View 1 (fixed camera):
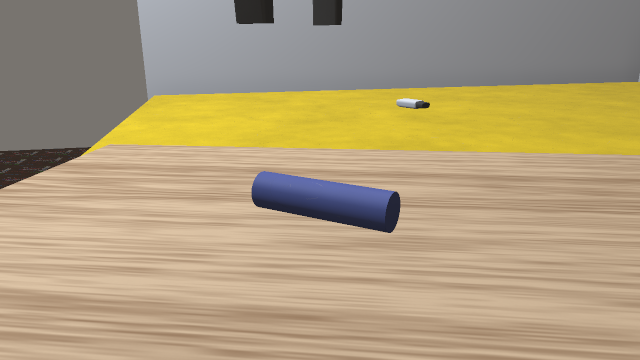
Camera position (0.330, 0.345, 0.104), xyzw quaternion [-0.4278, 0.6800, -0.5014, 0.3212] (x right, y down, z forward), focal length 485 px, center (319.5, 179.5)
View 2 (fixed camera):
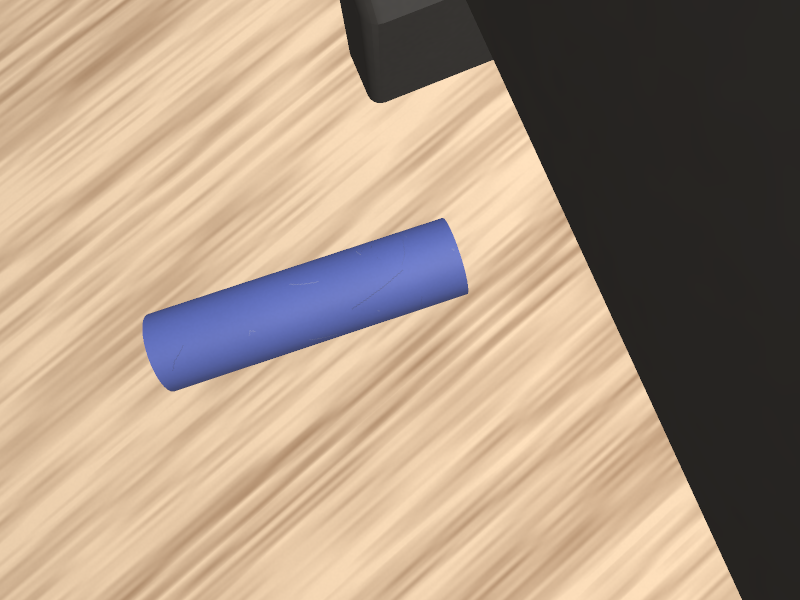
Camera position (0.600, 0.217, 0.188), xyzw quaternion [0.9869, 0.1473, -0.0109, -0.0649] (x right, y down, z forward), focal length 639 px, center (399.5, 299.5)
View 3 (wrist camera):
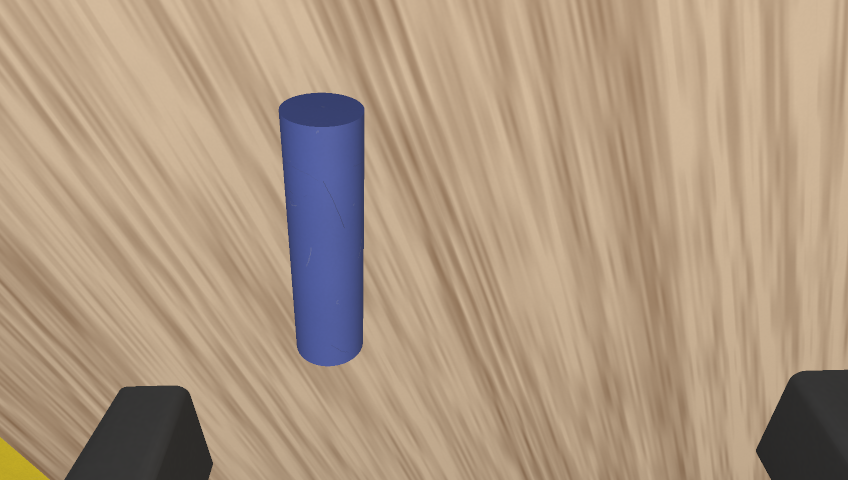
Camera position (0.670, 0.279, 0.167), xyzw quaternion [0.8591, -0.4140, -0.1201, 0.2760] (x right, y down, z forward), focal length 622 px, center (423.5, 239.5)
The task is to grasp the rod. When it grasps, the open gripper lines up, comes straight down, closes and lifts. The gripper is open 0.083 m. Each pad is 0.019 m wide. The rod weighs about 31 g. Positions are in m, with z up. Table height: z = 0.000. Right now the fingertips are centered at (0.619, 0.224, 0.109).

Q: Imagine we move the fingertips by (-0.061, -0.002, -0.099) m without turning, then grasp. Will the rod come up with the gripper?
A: Yes.

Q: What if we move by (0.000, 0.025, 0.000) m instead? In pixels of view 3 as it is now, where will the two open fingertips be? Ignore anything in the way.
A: (22, 353) and (661, 338)

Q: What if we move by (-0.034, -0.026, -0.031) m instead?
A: (272, 440) and (639, 431)

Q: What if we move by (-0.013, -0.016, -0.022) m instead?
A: (275, 404) and (704, 394)

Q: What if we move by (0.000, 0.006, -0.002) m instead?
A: (166, 399) and (739, 385)

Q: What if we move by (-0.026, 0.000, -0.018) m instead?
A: (160, 423) and (603, 412)

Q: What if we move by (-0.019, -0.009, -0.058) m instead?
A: (264, 285) and (608, 278)
